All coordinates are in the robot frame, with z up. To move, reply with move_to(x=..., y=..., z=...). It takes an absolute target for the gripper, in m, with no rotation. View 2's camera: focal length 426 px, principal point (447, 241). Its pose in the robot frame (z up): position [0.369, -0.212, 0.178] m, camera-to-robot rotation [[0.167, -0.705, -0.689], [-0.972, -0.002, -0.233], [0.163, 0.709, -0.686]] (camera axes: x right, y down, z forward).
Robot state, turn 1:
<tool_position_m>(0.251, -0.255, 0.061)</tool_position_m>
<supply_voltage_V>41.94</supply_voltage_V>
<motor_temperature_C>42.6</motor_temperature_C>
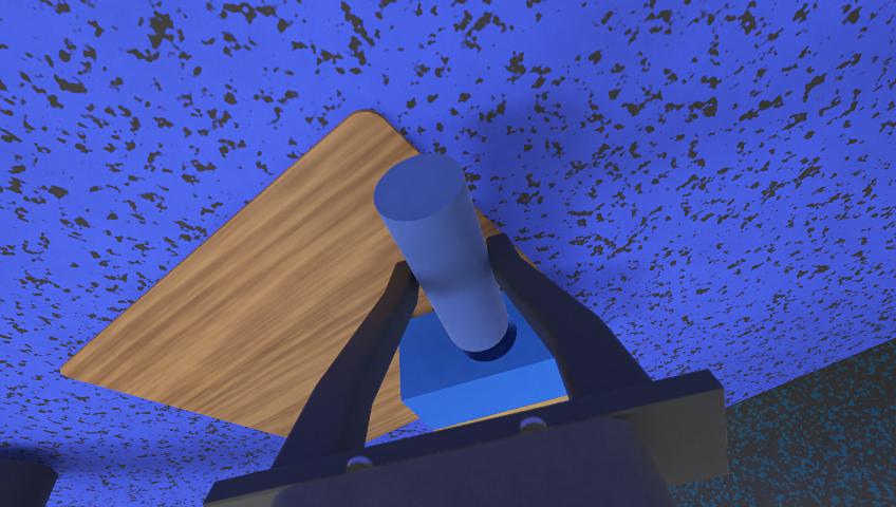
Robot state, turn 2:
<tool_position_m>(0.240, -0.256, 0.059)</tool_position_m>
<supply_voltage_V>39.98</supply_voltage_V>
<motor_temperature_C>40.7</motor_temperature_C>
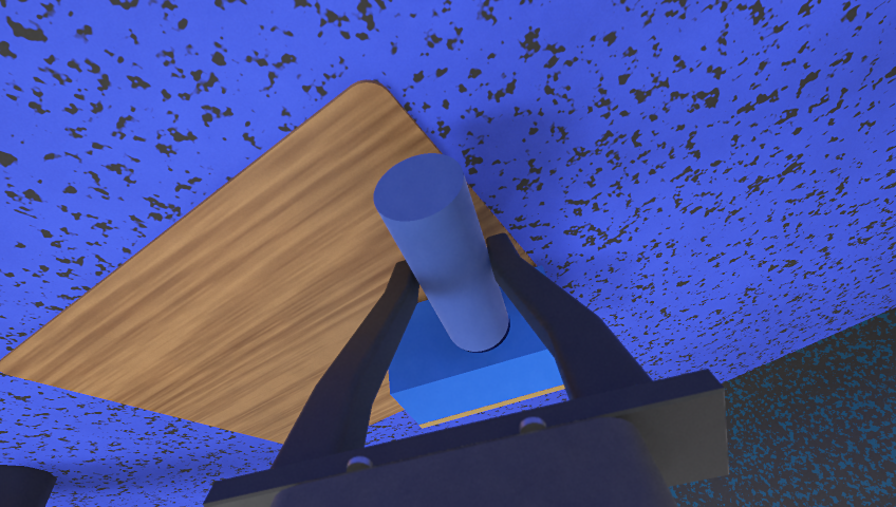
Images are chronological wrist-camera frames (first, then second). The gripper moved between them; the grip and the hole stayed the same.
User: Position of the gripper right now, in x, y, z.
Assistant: (0.240, -0.256, 0.059)
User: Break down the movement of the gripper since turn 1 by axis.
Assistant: (-0.011, -0.001, -0.002)
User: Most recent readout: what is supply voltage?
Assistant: 39.98 V
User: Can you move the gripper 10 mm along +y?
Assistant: move_to(x=0.240, y=-0.246, z=0.059)
